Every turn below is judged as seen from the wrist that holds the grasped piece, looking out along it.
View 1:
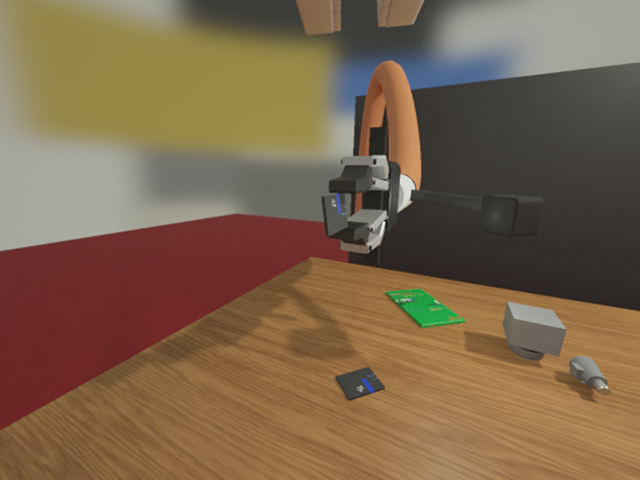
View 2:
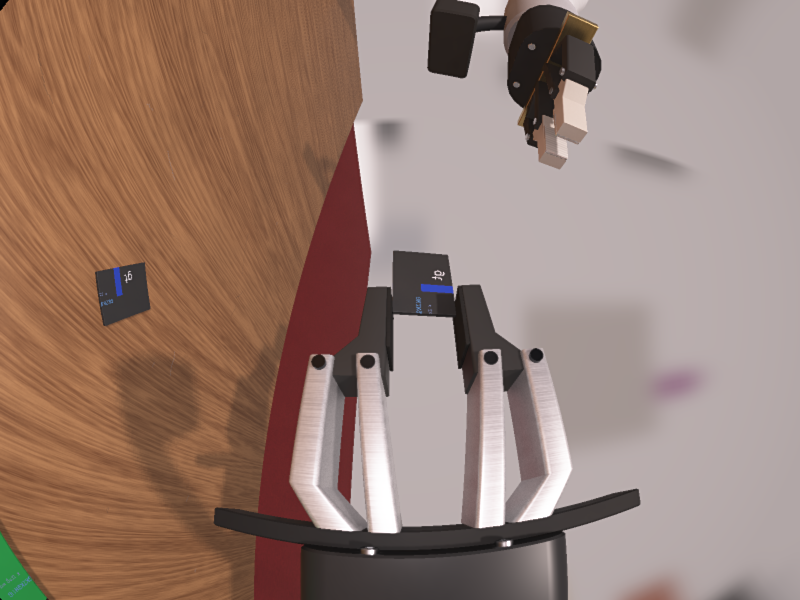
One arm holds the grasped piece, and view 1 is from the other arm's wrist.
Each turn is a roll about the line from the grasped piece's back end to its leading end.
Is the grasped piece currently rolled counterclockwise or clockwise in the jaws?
clockwise
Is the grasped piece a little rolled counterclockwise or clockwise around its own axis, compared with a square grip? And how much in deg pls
clockwise, 8°
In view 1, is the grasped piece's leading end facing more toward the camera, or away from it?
toward
